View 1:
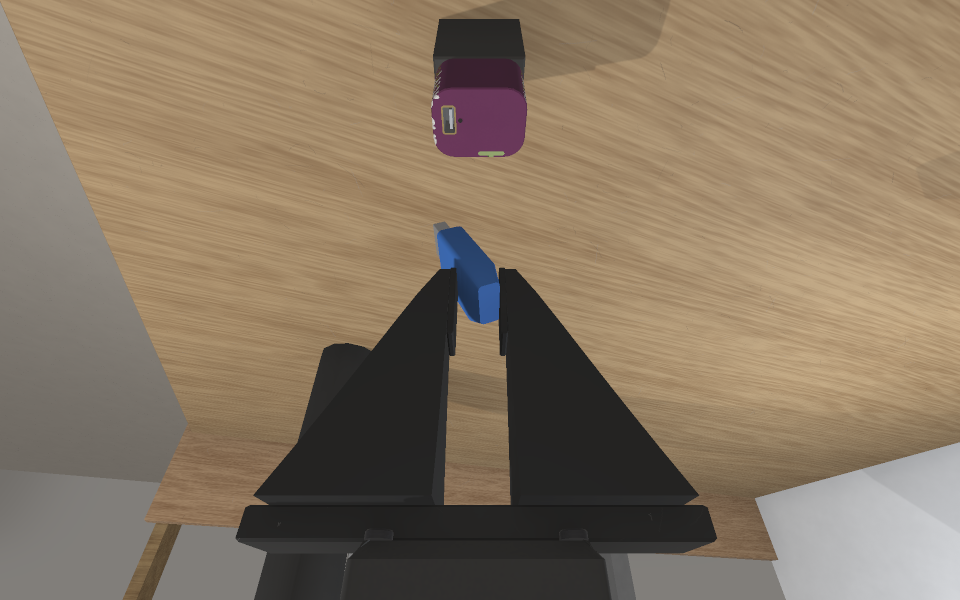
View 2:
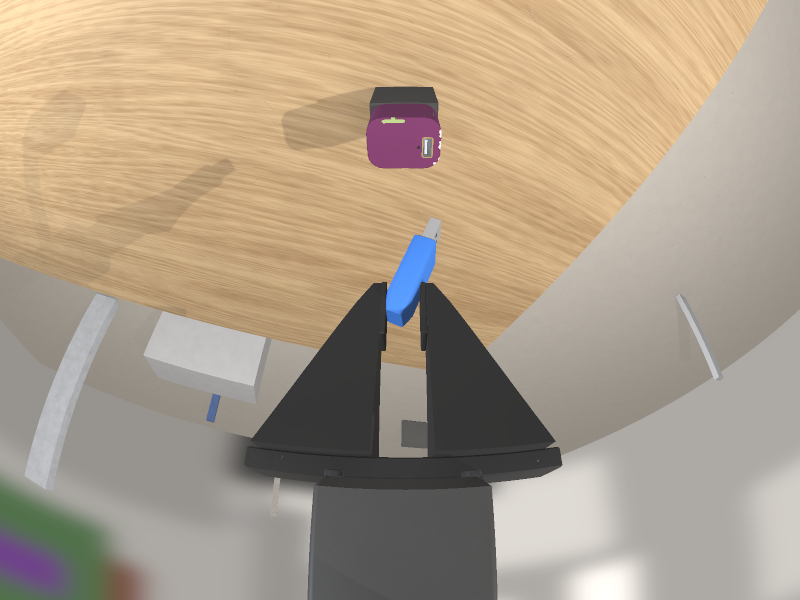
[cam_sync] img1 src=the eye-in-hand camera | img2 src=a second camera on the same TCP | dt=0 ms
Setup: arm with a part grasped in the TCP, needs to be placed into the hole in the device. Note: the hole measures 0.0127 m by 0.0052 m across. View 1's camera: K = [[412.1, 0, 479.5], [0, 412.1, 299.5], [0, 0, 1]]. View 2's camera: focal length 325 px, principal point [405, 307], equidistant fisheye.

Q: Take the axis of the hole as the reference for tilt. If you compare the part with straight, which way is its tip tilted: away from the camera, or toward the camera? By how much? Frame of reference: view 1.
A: Away from the camera, 20 degrees
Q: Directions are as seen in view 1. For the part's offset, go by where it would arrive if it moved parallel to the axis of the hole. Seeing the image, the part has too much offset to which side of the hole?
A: The right
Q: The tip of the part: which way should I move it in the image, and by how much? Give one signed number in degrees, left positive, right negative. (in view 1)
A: -20°
